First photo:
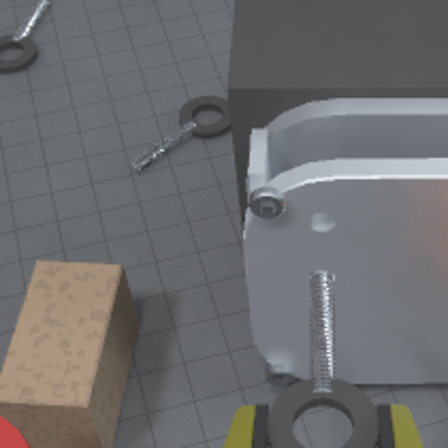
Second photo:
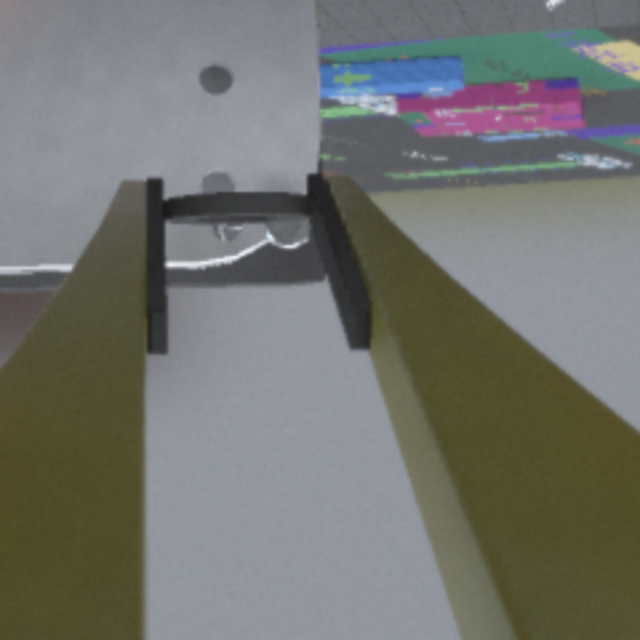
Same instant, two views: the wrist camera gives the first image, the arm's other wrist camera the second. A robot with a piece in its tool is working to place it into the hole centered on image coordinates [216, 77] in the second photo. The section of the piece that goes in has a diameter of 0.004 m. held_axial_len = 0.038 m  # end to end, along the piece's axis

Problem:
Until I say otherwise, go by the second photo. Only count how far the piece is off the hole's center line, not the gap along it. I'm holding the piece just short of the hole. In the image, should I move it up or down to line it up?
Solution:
up

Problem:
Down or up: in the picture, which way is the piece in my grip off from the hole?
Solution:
down
